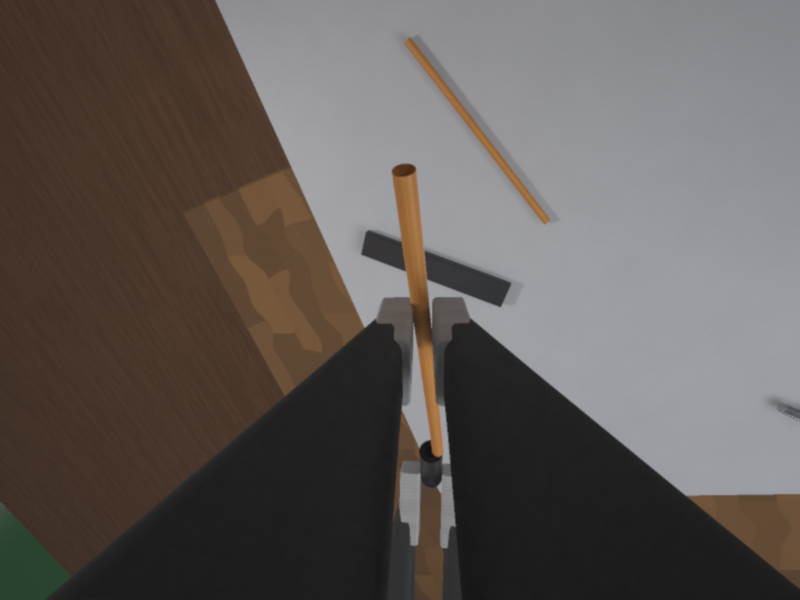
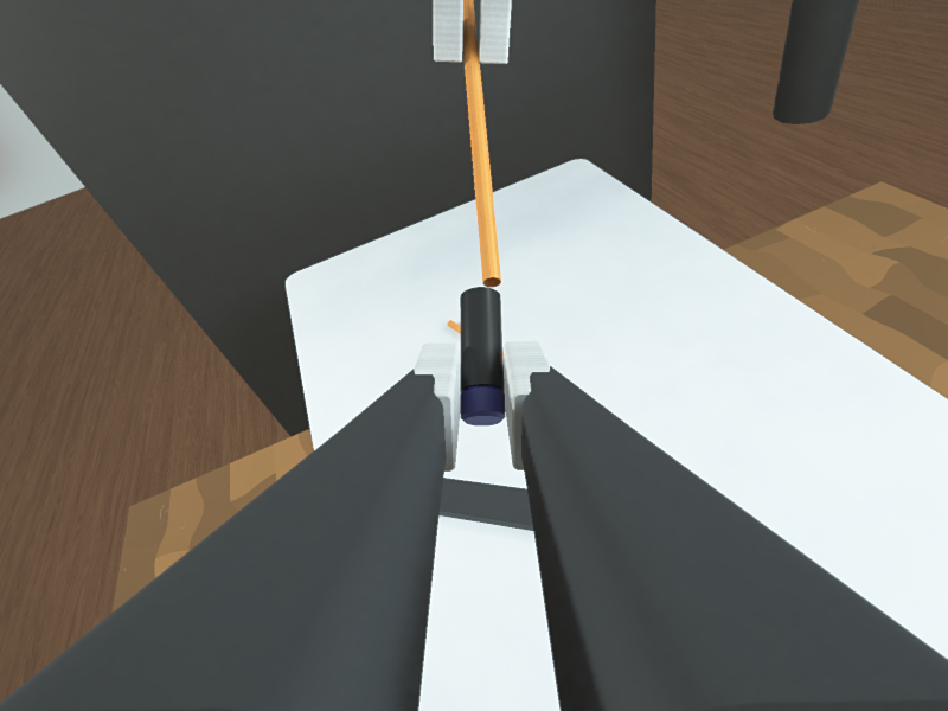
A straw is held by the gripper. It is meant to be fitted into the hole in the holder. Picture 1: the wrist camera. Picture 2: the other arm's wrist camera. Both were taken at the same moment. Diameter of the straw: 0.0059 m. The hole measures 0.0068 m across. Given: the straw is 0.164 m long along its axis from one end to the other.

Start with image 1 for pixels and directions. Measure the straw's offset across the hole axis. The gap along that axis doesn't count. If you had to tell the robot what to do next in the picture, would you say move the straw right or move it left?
I'd say move it left.
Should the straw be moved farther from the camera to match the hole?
Yes
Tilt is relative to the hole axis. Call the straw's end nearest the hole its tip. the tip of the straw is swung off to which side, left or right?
right
